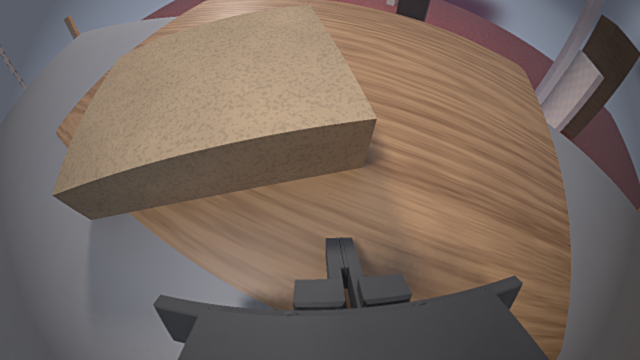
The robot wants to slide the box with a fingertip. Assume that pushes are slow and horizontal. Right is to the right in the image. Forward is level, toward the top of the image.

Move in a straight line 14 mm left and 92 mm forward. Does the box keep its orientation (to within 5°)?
No

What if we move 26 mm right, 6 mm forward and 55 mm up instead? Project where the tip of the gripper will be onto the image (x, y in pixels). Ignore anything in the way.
(442, 175)

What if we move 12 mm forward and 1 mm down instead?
(337, 224)
